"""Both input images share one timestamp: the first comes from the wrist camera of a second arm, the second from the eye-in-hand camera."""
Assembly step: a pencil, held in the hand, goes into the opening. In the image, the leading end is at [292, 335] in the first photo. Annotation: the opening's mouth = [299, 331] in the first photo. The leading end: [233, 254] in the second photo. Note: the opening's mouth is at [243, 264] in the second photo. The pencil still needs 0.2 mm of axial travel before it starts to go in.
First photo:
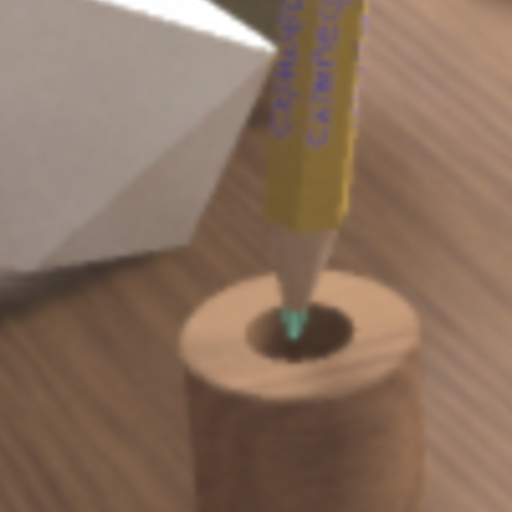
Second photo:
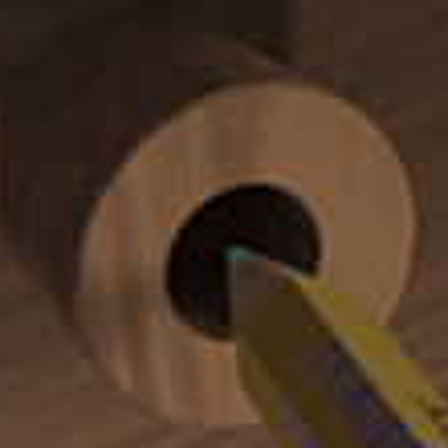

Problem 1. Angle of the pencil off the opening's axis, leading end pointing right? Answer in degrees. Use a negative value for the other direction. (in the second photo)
-2
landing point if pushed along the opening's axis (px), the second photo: [232, 253]
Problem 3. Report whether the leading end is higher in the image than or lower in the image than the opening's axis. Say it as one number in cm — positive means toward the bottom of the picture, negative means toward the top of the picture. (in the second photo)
-0.1
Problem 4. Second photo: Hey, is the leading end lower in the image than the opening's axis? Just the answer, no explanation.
no
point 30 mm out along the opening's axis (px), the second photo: [398, 397]
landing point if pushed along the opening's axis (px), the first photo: [292, 337]
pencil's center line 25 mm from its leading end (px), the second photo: [358, 424]
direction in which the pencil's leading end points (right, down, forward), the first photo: [-0.10, 0.87, 0.49]
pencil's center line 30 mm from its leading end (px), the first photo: [321, 45]
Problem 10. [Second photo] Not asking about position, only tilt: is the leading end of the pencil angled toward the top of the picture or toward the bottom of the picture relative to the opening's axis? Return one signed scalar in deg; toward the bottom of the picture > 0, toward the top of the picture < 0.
-9
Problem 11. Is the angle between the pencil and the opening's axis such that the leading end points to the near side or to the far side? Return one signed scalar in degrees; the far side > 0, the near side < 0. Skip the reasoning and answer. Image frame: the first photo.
-2
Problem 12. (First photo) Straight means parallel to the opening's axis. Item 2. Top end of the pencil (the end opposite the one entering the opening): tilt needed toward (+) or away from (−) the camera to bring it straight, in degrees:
2°
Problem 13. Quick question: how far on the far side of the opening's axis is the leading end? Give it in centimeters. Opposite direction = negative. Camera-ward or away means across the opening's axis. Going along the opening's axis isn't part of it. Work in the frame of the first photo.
-0.1
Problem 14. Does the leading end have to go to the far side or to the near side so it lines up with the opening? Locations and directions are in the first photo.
far side
